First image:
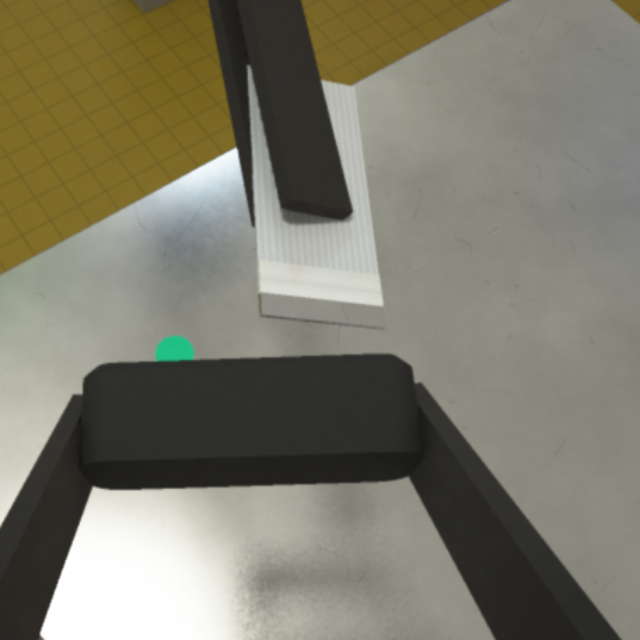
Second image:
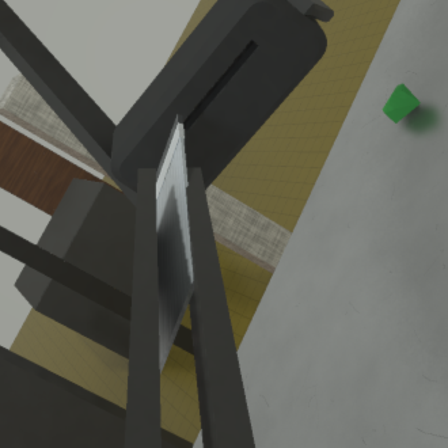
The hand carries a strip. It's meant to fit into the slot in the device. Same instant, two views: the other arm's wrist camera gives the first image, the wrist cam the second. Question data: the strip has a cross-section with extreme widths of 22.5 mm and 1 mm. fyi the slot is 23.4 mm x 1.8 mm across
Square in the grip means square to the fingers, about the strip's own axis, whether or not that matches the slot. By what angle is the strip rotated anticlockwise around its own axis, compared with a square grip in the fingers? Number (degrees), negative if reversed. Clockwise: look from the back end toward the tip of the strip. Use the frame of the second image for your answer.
-18.1
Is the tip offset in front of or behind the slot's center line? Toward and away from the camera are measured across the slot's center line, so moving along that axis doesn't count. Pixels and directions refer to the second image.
Behind
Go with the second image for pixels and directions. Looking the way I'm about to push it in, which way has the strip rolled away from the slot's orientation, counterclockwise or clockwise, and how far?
Counterclockwise, 19.3°.
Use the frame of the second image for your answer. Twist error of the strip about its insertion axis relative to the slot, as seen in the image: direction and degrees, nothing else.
counterclockwise 19.3°
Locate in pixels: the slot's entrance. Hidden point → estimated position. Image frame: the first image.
[219, 371]
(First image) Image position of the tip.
[324, 322]
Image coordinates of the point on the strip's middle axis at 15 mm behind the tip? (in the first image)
[316, 243]
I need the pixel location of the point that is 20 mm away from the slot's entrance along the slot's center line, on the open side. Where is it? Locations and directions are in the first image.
[216, 262]
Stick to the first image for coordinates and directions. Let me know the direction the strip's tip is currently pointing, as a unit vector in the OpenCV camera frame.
[0.03, 0.90, -0.44]
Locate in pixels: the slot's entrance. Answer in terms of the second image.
[218, 87]
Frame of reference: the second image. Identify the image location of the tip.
[162, 163]
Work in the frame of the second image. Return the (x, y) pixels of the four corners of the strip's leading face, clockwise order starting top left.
[177, 114], [182, 115], [147, 211], [143, 210]
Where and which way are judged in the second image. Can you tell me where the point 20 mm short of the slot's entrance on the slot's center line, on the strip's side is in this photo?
[228, 130]
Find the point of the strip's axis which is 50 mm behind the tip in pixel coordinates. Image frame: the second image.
[168, 337]
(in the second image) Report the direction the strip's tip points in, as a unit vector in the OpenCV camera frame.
[0.00, -0.35, 0.94]
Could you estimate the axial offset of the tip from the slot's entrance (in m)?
0.007 m
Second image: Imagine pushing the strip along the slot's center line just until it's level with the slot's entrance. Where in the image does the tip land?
[161, 146]
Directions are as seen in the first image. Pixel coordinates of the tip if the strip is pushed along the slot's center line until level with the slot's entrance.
[328, 364]
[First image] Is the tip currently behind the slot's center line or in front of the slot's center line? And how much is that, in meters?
0.000 m
